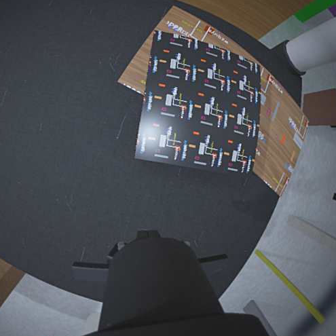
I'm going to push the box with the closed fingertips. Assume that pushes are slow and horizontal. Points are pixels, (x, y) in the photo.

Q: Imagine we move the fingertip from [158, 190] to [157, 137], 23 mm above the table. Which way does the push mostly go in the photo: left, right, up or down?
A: up

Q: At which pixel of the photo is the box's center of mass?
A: [202, 105]

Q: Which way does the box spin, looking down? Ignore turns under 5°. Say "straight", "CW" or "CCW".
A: CW
